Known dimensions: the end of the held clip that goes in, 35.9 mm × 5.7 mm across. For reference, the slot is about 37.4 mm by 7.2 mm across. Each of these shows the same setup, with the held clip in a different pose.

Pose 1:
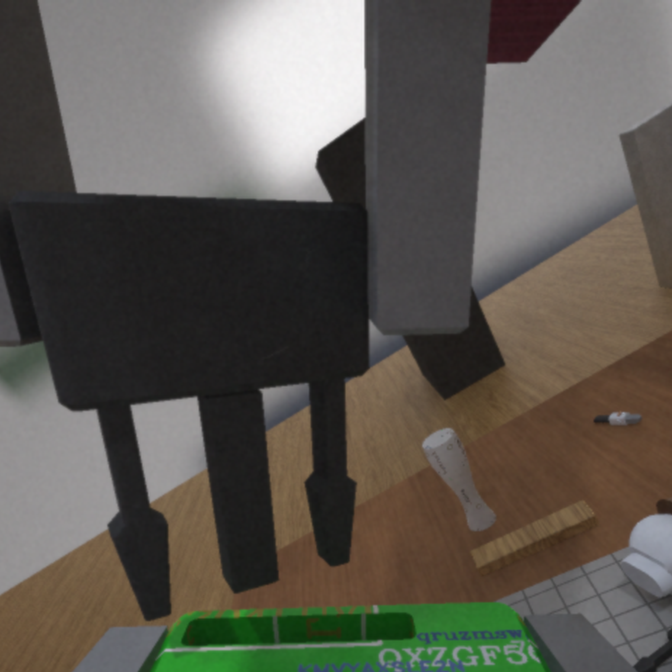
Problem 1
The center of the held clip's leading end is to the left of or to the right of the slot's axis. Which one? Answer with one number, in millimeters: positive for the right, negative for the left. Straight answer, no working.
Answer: -6.9

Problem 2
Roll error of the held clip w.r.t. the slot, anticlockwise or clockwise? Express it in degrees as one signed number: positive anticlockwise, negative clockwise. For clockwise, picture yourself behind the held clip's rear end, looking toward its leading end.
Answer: 27

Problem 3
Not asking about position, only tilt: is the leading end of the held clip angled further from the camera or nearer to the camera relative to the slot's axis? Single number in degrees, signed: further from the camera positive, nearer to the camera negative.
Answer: 0
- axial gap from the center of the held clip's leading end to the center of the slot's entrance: 9.4 mm

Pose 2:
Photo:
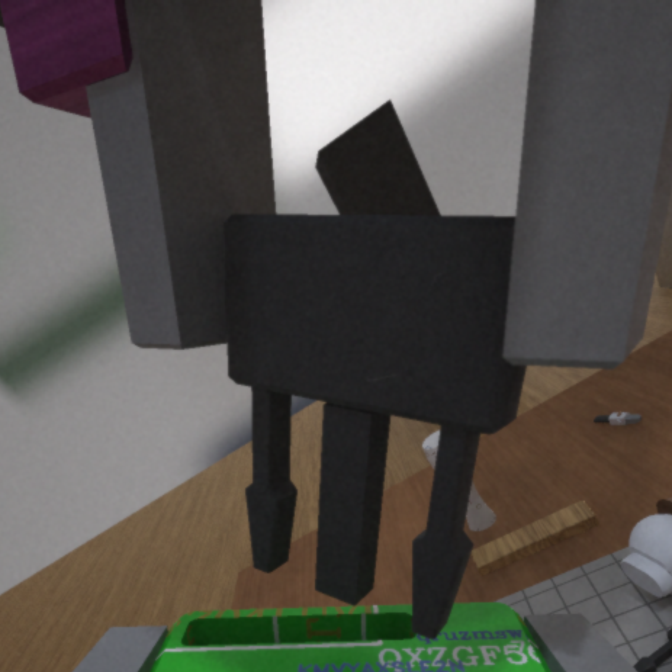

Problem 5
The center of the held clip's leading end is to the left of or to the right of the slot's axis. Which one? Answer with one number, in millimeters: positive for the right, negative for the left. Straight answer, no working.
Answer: 7.4

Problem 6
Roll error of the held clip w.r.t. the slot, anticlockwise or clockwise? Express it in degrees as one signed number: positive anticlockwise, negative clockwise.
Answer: -32

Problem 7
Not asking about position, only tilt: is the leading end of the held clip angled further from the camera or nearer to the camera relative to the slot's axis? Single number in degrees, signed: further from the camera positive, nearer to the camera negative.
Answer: 0
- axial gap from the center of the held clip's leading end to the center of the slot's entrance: 7.4 mm

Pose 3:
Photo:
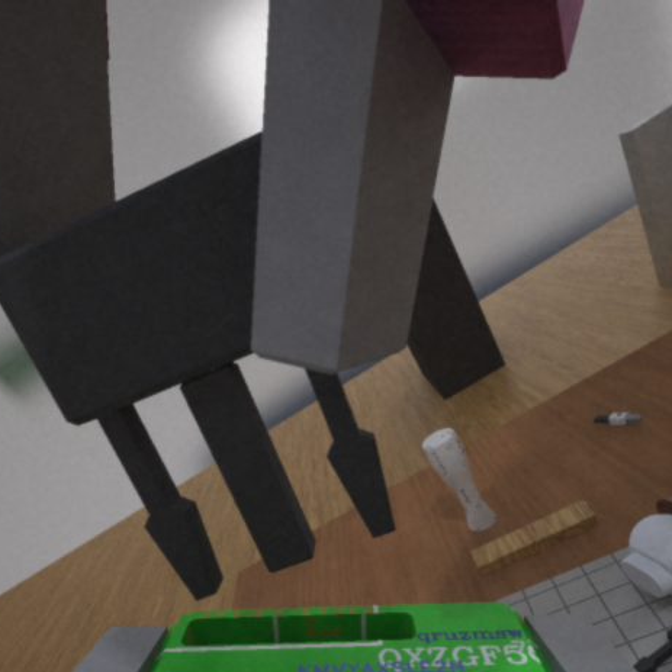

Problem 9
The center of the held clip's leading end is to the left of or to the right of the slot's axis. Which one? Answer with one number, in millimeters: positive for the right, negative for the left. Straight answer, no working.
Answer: 0.0

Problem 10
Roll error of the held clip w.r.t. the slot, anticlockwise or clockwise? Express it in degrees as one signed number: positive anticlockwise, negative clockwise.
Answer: -1

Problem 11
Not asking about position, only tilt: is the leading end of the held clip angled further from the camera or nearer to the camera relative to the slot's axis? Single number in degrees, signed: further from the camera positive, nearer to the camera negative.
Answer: -7
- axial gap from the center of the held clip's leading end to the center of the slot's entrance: 13.0 mm

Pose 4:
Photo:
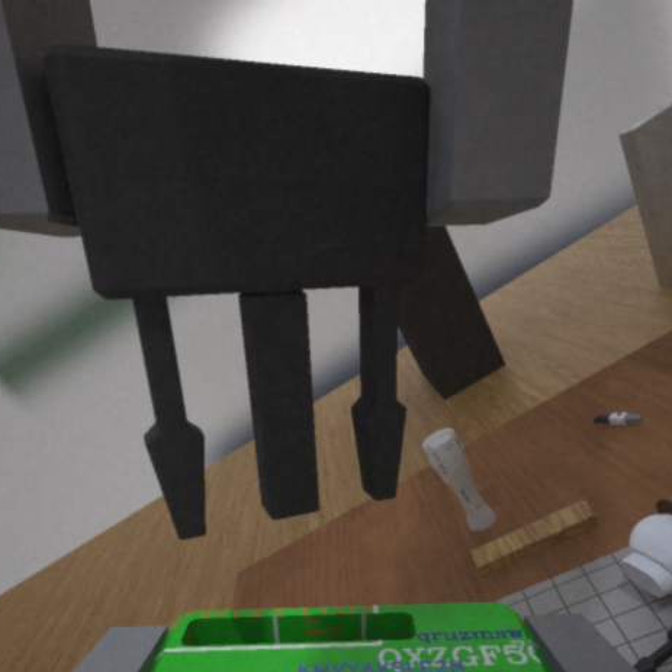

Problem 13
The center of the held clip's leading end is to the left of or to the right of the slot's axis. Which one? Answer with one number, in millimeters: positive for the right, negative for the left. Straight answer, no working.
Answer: -0.1

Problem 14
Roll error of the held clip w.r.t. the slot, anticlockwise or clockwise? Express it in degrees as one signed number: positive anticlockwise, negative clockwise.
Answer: 21

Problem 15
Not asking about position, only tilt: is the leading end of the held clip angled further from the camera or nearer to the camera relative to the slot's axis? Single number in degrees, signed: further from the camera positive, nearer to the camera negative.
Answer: 1
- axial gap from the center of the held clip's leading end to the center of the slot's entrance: 21.0 mm

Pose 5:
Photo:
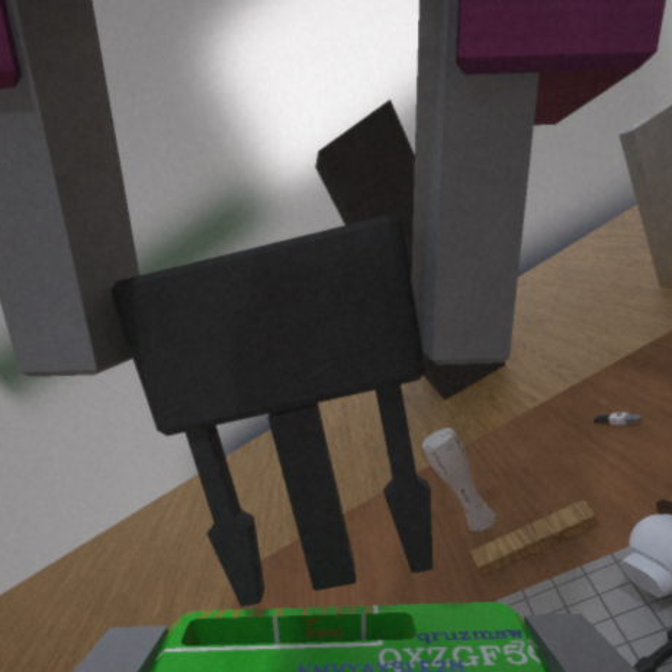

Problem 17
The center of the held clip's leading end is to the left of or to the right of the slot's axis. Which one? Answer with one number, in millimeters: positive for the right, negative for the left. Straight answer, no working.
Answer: 6.4

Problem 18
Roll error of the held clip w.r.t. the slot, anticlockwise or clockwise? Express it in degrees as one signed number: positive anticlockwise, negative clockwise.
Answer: 0

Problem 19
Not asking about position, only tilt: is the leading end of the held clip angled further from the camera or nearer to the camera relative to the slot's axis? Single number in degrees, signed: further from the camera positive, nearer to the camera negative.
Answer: -6
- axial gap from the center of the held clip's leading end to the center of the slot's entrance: 5.6 mm

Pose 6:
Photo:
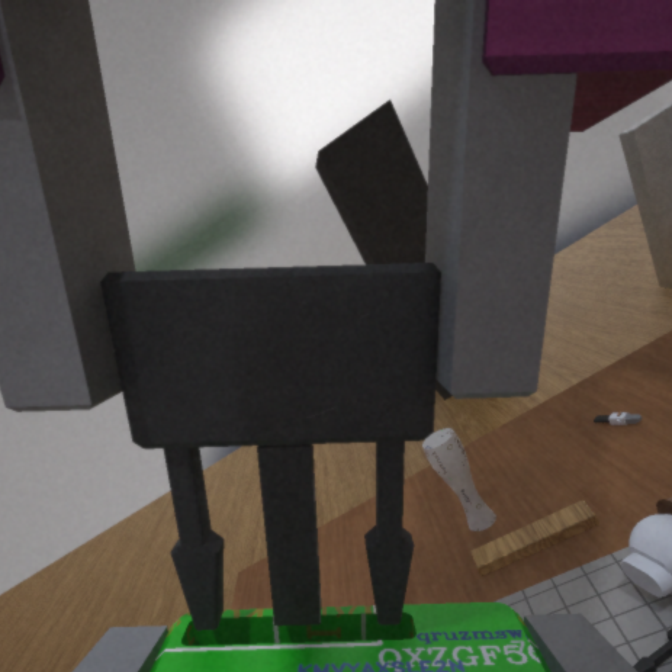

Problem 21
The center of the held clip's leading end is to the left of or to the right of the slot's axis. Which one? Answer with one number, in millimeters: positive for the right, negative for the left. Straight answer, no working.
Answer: 0.0

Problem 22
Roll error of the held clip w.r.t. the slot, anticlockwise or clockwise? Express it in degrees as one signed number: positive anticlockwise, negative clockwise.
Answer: 0

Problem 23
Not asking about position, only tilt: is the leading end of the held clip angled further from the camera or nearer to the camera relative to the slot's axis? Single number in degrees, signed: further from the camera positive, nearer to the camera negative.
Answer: 0
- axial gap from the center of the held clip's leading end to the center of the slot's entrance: 2.4 mm

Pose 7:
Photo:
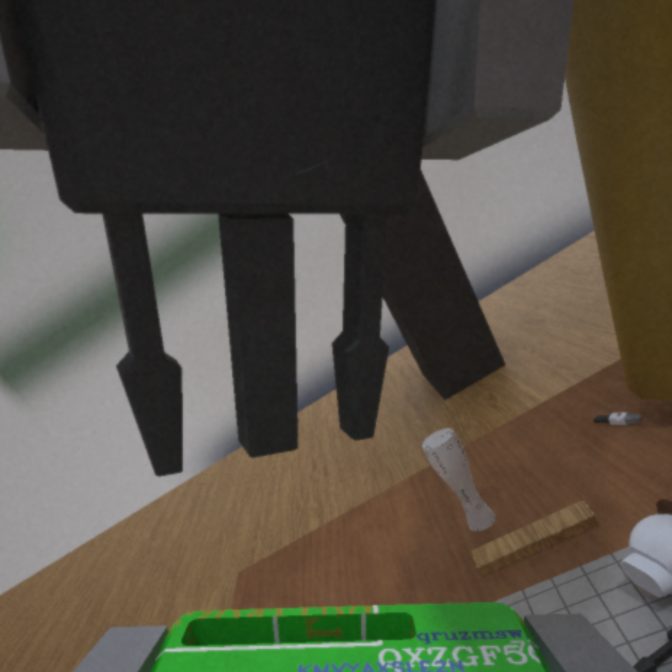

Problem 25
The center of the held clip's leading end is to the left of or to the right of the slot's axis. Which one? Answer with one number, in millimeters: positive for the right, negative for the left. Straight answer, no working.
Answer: -2.5

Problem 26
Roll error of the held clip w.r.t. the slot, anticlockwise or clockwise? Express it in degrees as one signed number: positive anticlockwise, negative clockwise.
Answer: 25

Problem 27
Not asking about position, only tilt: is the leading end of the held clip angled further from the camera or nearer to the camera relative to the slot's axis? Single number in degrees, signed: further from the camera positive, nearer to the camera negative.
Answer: 9
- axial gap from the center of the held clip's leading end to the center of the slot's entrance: 29.7 mm

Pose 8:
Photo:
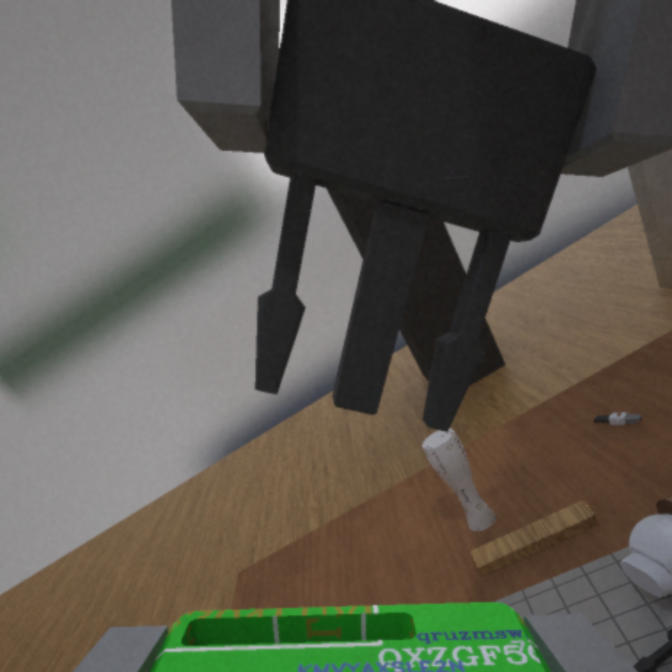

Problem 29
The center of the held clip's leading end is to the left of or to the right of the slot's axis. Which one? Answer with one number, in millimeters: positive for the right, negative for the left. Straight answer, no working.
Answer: 10.4

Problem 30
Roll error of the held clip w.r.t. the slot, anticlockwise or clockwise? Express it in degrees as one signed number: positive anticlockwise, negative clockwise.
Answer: 3
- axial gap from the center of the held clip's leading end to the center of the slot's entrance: 32.1 mm
